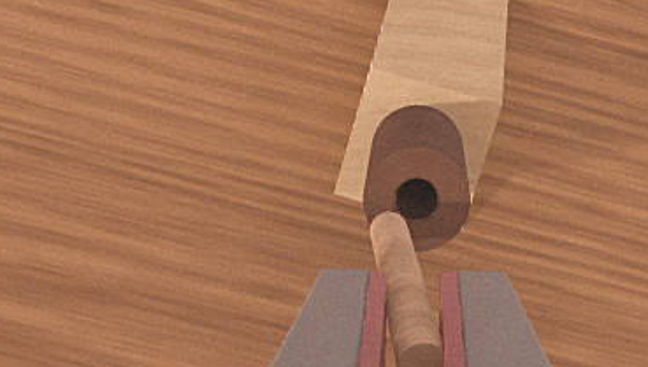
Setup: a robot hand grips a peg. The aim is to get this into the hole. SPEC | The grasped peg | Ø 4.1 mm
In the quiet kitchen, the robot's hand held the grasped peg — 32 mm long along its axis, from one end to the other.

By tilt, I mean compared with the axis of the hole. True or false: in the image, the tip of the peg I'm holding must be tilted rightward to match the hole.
True
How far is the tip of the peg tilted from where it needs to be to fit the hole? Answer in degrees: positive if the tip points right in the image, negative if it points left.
-7°
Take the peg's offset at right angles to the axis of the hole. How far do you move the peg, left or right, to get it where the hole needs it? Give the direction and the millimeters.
2.9 mm right
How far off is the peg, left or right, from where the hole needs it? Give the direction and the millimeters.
2.9 mm left
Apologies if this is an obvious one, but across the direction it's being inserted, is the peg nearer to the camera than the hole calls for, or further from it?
further
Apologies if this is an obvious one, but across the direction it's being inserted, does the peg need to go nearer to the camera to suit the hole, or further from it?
nearer
